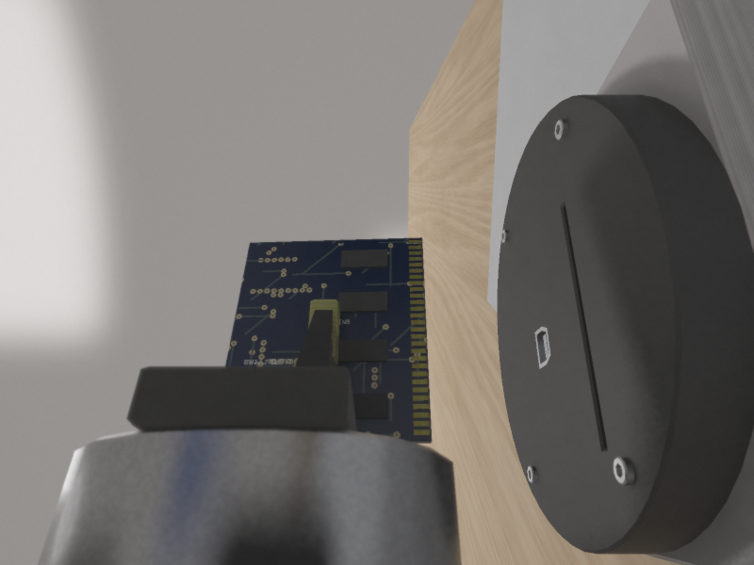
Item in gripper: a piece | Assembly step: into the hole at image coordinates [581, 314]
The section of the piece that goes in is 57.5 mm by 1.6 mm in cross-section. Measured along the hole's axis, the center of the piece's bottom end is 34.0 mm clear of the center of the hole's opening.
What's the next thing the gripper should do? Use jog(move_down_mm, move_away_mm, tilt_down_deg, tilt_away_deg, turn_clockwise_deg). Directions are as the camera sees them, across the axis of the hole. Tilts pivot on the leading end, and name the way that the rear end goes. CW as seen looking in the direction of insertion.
jog(-3.2, -13.5, -1, -4, 10)
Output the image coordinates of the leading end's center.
(426, 327)
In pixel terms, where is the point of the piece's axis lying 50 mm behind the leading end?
(235, 331)
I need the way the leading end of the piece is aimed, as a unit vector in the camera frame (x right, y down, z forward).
[1.00, -0.02, -0.06]
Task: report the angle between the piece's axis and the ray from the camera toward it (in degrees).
88 deg
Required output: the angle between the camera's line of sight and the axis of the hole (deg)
67 deg
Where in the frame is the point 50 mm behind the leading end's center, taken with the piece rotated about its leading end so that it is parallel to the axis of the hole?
(231, 327)
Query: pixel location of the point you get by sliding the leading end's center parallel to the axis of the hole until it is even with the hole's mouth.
(559, 328)
